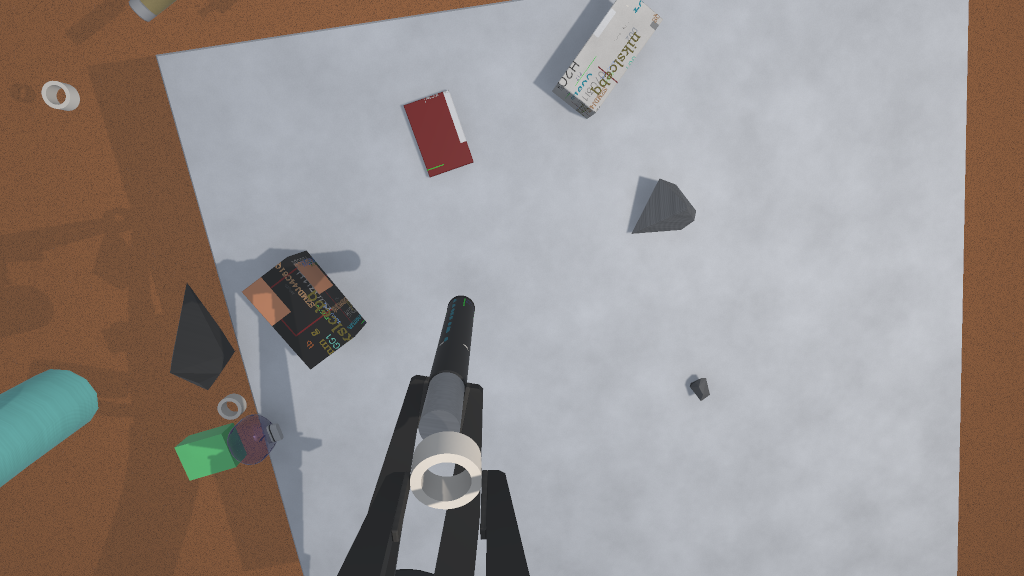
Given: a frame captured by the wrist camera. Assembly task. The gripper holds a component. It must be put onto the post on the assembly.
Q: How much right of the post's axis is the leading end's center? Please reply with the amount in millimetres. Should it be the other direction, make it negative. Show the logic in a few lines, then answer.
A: Leading end at [447, 458], post at [439, 428]
Gap along the axis ≈ 14.3 mm
Pushed straight on, it lands at [451, 432]
Its miss has a component of 12.2 px right
Scale that way ≈ 2.94 px/mm
Offset = 12.2 / 2.94 = 4.1 mm
So: +4.1

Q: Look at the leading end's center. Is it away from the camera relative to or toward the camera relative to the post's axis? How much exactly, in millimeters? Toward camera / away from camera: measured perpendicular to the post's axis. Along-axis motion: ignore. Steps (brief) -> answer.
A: Leading end at [447, 458], post at [439, 428]
Gap along the axis ≈ 14.3 mm
Pushed straight on, it lands at [451, 432]
Its miss has a component of 2.3 px away from the camera
Scale that way ≈ 2.56 px/mm
Offset = 2.3 / 2.56 = 0.9 mm
So: Away, 0.9 mm

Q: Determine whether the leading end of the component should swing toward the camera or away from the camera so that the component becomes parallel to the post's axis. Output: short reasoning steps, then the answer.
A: If it were straight, the component would be seen about 36° from end-on
It's seen about 41° from end-on
Its back end leans 41 - 36 = 5° away from the camera, so its leading end points toward the camera
So: Away
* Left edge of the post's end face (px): [418, 425]
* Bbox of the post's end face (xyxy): [418, 410, 460, 446]
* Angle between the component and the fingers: 3 deg
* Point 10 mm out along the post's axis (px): [436, 445]
